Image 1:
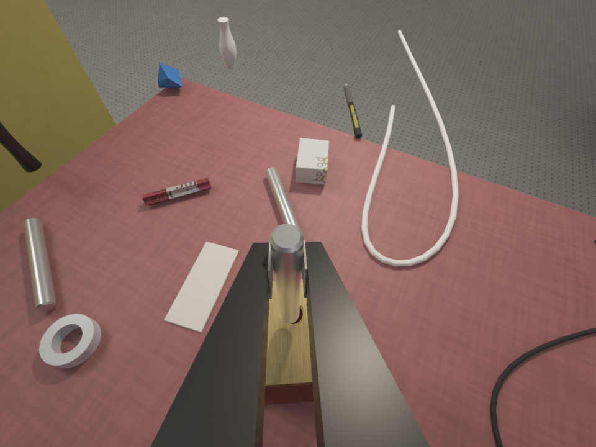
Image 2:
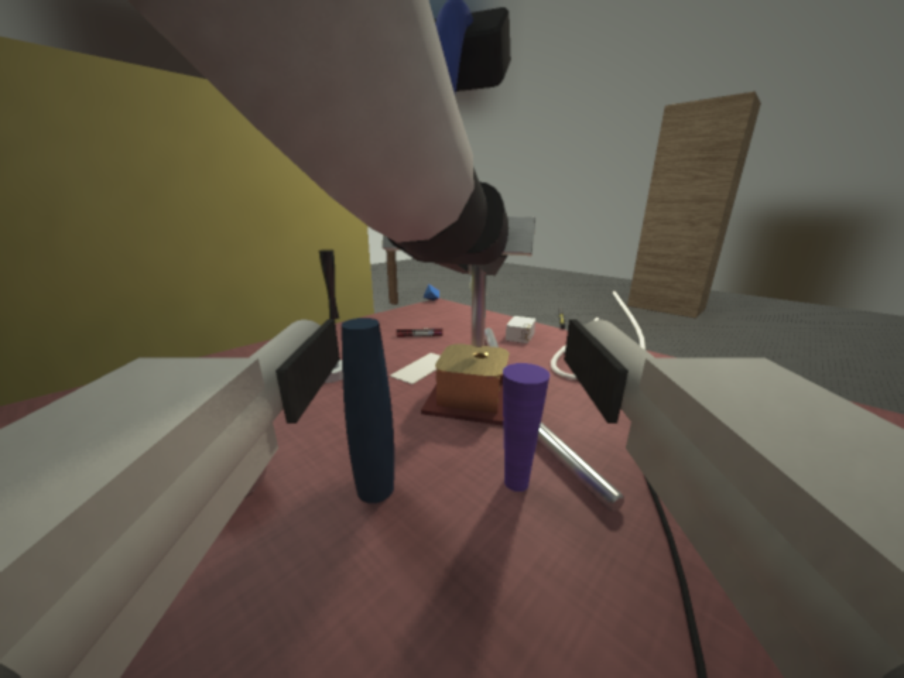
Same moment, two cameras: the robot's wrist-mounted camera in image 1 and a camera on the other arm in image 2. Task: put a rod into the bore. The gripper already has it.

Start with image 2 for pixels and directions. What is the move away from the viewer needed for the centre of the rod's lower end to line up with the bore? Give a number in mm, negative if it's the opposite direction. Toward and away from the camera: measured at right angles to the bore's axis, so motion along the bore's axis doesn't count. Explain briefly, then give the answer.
Image 2: tip at (477, 345), bore at (480, 355)
Image 1: tip at (289, 313), bore at (293, 313)
Let g be the gap along the axis, d the offset away from image 2's camera, and s the offset to the right in image 2
s ≈ -3.0 mm
In image 2 it looks 8.1 mm out along the axis: 0.92 g + 0.4 d = 8.1
In image 1 it looks -0.2 mm out along the axis: 0.29 g + 0.93 d + 0.22 s = -0.2
Solving: g = 9.9 mm, d = -2.6 mm
=> 2.6
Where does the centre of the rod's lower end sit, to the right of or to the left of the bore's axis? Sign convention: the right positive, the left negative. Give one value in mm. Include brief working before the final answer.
Tip at (477, 345), bore at (480, 355)
Gap along the axis ≈ 10.0 mm
Pushed straight in, it lands at (477, 356)
Its miss has a component of 3.4 px to the left
Scale that way ≈ 1.14 px/mm
Offset = 3.4 / 1.14 = 3.0 mm
=> -3.0
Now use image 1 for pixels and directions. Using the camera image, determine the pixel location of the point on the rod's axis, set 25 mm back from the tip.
(288, 299)
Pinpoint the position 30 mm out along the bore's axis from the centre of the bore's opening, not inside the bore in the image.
(293, 296)
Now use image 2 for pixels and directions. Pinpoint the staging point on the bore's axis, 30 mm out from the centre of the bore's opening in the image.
(481, 322)
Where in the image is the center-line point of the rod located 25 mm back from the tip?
(478, 318)
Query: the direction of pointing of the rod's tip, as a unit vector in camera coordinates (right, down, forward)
[0.00, 0.93, 0.35]
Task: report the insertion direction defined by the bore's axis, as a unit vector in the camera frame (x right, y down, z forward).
[0.00, 0.93, 0.36]
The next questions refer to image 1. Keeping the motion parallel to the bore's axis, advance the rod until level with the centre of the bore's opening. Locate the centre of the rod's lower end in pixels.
(289, 318)
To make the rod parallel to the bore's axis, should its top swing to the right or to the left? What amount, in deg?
1 degree right
